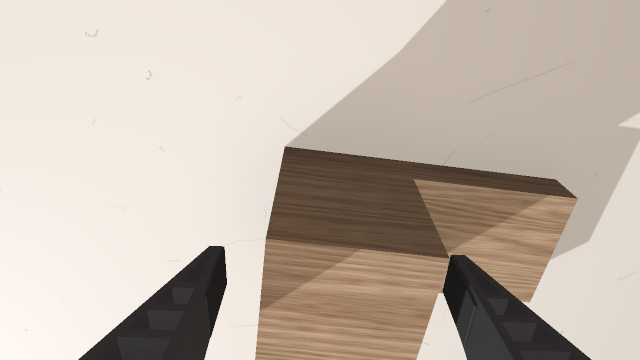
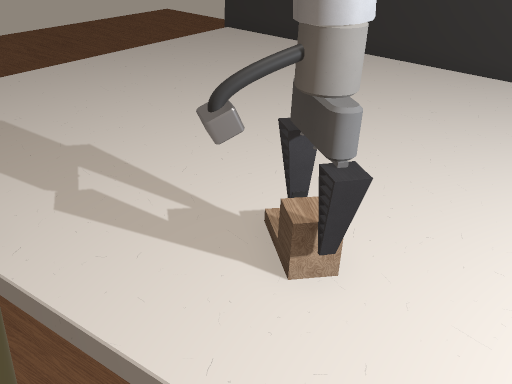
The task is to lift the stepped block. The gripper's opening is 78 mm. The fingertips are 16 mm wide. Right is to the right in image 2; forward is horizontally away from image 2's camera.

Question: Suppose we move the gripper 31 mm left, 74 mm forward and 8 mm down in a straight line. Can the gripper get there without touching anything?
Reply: No.
